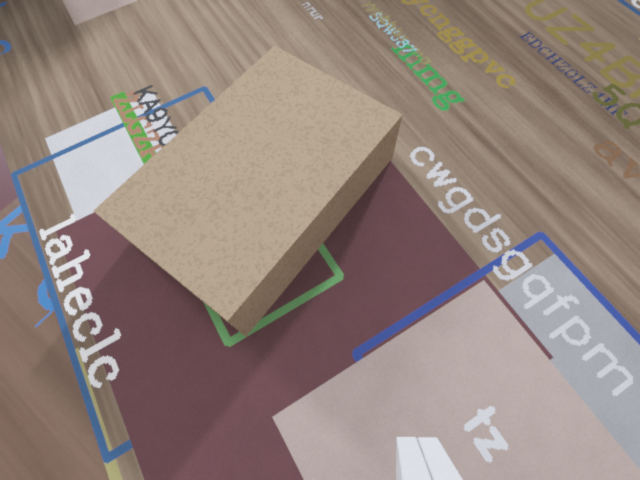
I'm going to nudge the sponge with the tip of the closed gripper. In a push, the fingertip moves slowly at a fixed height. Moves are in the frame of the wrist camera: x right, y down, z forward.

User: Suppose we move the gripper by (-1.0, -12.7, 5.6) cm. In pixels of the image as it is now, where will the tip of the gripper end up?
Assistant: (360, 84)

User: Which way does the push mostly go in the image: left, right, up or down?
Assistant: up

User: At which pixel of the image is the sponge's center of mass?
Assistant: (261, 181)

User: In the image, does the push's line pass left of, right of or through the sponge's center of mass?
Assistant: Right of it

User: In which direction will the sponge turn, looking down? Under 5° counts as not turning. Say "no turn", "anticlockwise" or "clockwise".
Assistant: anticlockwise

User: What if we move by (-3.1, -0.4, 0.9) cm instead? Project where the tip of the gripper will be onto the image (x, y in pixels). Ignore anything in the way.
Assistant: (307, 427)

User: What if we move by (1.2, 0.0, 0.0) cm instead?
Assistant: (460, 457)

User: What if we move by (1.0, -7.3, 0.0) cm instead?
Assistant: (452, 196)
